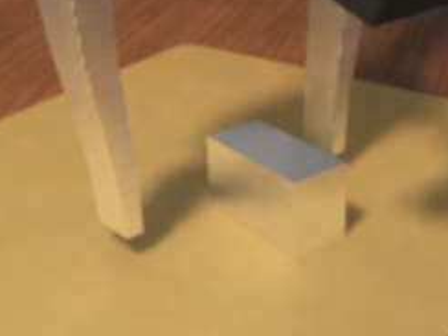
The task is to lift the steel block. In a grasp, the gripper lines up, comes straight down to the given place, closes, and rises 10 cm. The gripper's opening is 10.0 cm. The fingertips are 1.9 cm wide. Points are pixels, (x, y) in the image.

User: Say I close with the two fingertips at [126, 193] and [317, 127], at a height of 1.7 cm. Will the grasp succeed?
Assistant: Yes.
